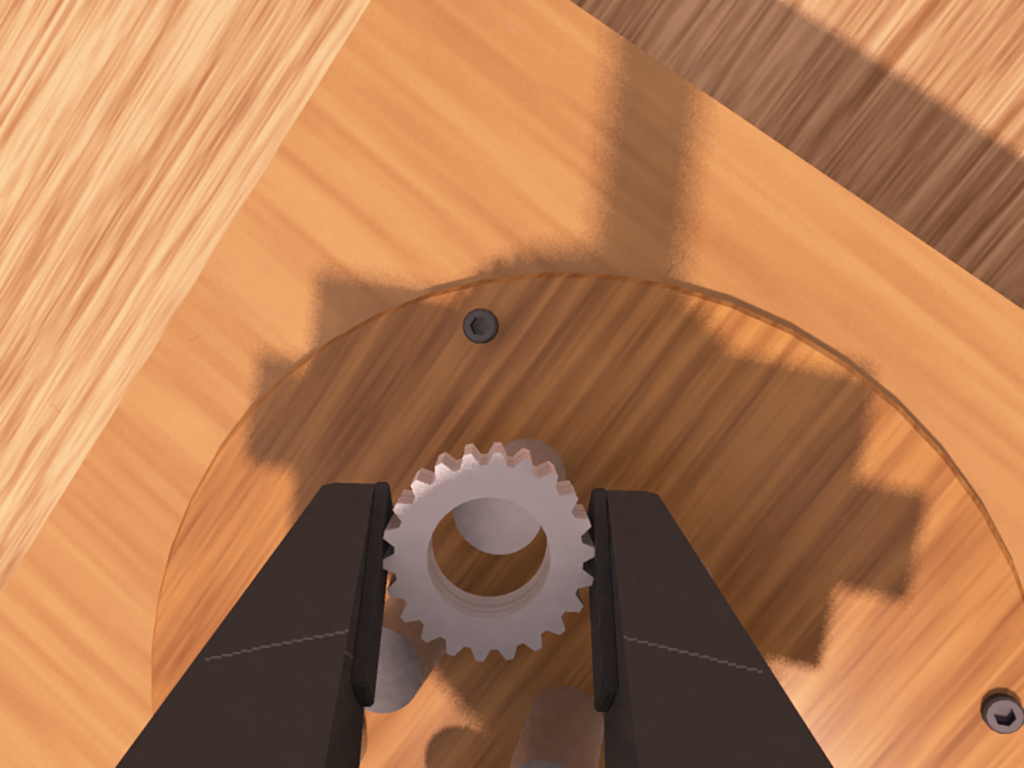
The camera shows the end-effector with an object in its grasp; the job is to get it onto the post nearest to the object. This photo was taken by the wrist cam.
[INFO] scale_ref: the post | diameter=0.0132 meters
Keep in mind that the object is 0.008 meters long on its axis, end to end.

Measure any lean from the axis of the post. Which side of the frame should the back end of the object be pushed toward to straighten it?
Left
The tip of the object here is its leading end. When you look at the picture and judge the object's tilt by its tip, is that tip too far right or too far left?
The tip is too far left.
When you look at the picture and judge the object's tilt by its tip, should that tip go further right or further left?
The tip should go further right.
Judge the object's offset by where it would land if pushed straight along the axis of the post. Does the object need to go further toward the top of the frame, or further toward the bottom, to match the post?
Further toward the top
